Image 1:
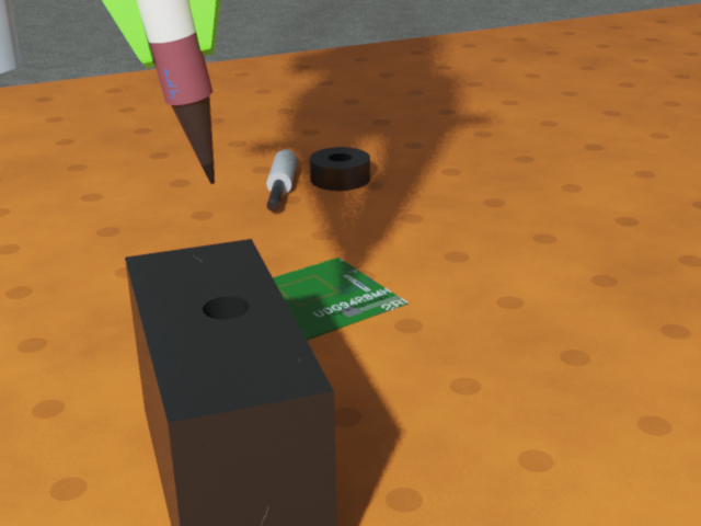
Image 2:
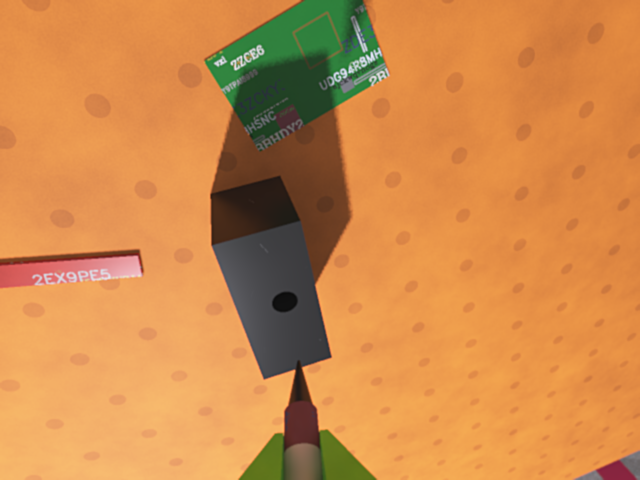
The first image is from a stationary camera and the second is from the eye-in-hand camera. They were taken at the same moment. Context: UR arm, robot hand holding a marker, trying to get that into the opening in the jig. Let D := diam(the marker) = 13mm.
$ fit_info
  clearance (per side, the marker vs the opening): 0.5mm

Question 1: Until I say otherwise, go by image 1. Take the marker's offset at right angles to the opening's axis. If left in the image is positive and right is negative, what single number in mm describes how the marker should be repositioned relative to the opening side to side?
-0.8 mm
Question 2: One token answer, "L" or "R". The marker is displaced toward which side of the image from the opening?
L
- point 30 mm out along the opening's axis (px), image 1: [218, 215]
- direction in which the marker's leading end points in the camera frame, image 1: [0.18, 0.87, 0.45]
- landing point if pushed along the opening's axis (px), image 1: [223, 309]
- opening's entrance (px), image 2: [285, 302]
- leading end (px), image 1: [212, 183]
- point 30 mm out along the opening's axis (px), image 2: [295, 342]
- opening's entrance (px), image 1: [225, 307]
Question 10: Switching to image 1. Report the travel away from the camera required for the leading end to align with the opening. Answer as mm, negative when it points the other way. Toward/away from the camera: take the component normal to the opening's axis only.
1.0
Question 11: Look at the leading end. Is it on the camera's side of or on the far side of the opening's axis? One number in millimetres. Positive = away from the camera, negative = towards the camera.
-1.0
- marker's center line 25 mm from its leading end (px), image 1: [189, 98]
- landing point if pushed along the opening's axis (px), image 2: [283, 303]
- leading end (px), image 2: [298, 361]
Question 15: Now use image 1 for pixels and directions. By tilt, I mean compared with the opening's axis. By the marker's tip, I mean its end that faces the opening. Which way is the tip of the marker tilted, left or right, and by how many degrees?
Right, 10 degrees
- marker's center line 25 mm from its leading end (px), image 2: [300, 410]
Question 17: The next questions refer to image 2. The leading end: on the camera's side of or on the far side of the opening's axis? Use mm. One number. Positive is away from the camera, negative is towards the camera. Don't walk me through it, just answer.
0.8
